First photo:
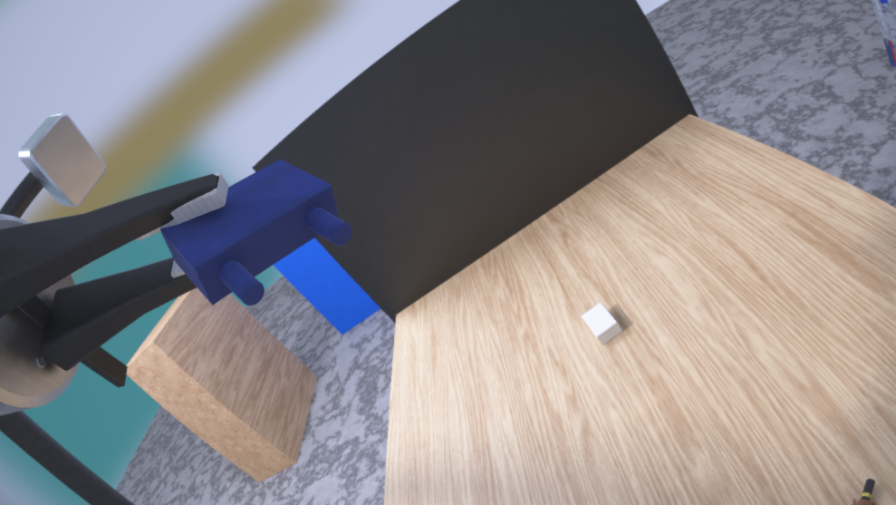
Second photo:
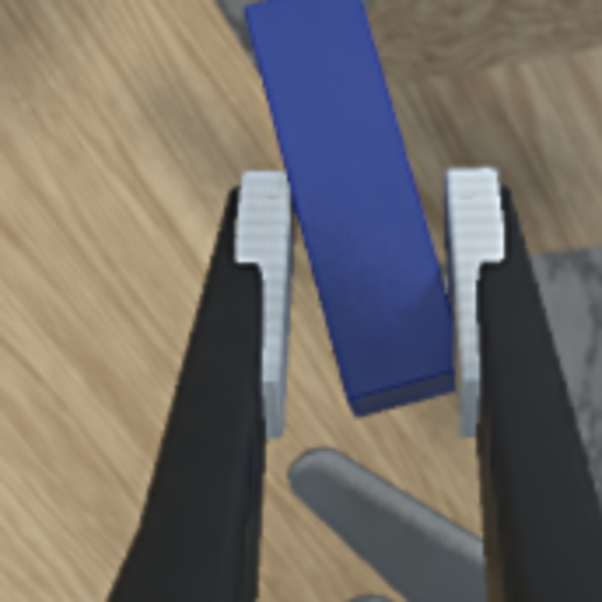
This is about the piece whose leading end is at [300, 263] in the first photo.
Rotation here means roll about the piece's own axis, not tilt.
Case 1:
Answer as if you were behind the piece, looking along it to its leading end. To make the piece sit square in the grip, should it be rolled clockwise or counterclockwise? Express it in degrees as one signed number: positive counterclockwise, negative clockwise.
-15
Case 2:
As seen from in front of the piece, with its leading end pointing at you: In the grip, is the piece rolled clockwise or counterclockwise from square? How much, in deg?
15° clockwise
